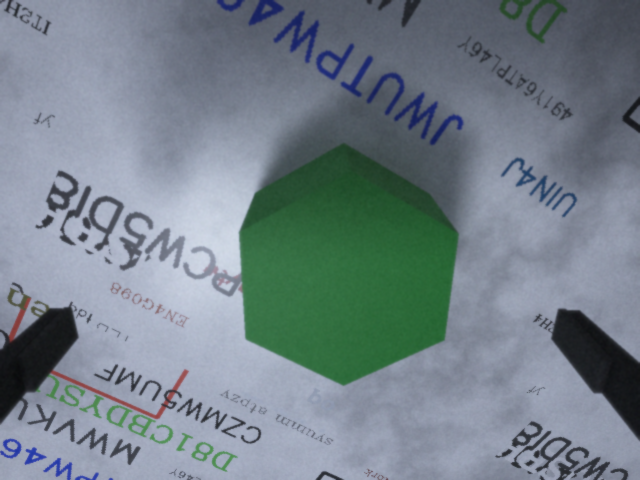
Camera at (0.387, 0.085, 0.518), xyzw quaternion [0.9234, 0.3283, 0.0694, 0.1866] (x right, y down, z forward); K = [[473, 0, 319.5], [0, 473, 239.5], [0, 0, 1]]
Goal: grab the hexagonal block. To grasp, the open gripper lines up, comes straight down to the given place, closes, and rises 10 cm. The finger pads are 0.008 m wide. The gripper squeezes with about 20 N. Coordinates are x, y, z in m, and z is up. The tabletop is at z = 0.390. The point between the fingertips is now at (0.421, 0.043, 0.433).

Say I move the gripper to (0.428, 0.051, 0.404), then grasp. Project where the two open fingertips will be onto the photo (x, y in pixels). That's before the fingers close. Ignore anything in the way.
(164, 255) and (541, 256)

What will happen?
It's held firmly, and lifts cleanly.

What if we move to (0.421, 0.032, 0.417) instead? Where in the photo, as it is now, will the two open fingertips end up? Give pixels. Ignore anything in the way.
(84, 316) and (488, 317)

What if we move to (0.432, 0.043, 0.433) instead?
(120, 347) and (584, 348)

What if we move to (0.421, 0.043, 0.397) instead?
(137, 250) and (493, 251)
